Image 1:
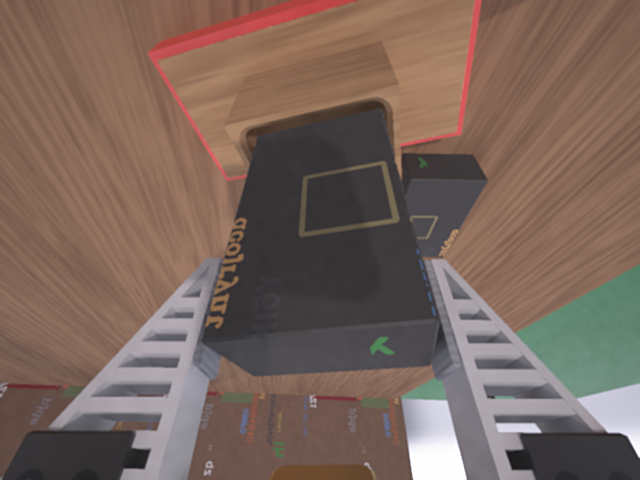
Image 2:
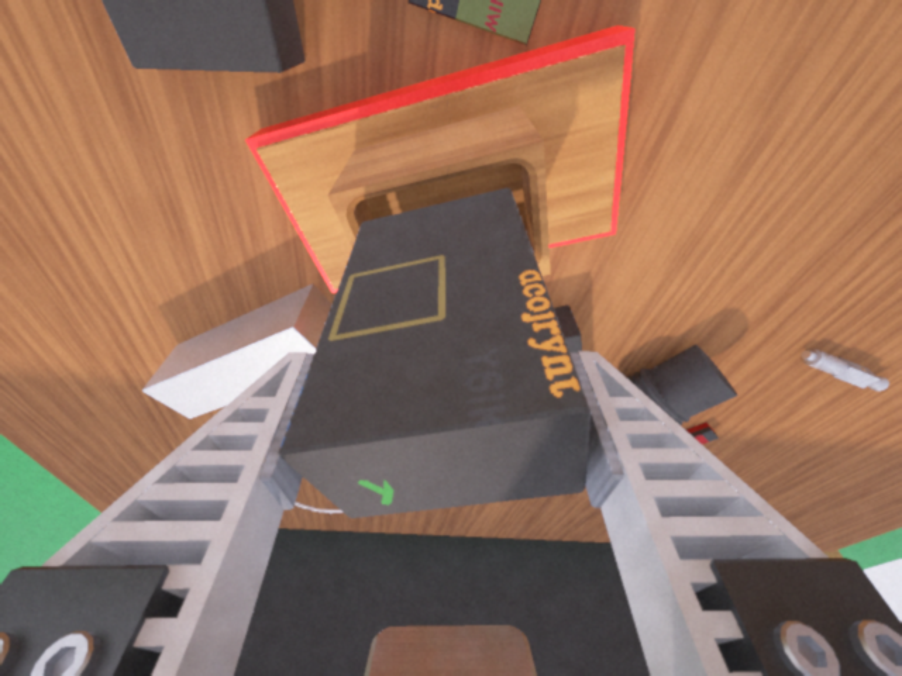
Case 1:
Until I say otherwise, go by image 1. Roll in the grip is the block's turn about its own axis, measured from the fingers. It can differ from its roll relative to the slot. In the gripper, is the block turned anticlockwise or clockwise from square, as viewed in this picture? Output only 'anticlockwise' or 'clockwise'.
anticlockwise
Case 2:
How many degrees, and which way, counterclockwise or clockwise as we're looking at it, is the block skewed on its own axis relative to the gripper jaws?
14 degrees counterclockwise
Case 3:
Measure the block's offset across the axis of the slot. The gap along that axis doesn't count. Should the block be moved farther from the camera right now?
Yes
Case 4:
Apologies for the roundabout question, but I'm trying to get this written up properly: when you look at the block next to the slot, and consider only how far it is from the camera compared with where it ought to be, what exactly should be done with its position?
Move it farther from the camera
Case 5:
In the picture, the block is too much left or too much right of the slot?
Too much right
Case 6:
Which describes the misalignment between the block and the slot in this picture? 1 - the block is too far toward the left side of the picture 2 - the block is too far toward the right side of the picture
2
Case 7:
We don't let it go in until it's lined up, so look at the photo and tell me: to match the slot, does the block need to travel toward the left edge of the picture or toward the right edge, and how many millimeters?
Toward the left edge, 1.5 mm
